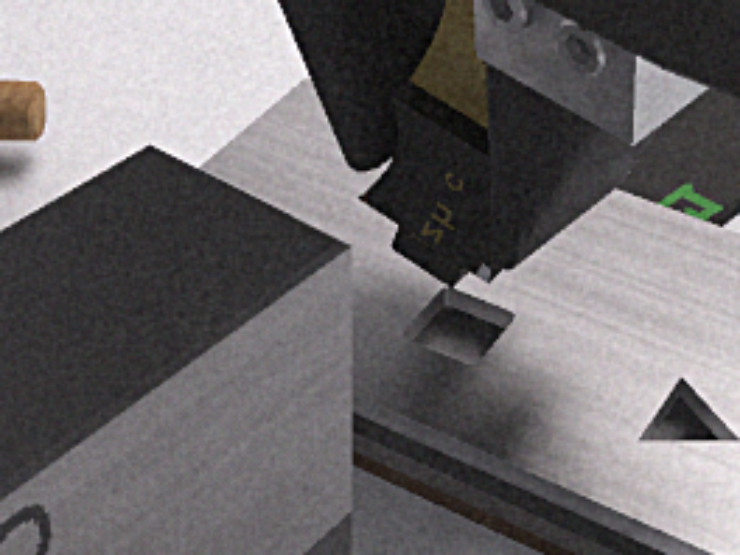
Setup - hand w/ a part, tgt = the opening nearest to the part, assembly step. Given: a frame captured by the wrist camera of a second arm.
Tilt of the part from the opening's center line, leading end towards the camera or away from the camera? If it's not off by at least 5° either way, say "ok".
ok
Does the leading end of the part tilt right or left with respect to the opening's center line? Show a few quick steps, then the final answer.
Leading end at (440, 250)
10 mm back along its center line: (465, 183)
If it were straight, that would be at (439, 178)
The difference has a component of 25.7 px right
At about 9.58 px/mm, that's 25.7 / 9.58 = 2.7 mm
Its back end leans asin(2.7 / 10) = 16° that way, so its leading end points left
=> Left
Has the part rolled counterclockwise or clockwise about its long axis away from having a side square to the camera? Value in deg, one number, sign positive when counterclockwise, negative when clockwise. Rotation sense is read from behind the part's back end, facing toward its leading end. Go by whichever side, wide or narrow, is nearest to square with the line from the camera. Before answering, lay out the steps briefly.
Across its leading end, its midline runs from (411, 231) to (470, 270)
Square to the camera, that would run from (406, 238) to (474, 263)
So it's rolled about 19° clockwise
=> -19
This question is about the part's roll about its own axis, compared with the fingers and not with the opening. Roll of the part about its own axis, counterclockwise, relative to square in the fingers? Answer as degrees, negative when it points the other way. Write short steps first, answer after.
Across its leading end, its midline runs from (411, 231) to (470, 270)
Square in the fingers, that would run from (416, 228) to (465, 273)
So it's rolled about 14° counterclockwise
=> +14
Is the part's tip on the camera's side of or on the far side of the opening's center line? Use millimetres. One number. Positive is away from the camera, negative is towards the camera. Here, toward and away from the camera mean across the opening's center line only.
+3.6
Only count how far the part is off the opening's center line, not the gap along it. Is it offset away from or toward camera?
Away
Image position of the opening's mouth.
(459, 324)
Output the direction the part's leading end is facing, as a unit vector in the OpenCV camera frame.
[-0.29, 0.76, 0.58]
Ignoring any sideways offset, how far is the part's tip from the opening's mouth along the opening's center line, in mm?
7.5 mm
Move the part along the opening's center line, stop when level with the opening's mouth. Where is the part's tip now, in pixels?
(441, 302)
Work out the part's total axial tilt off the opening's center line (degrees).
16°
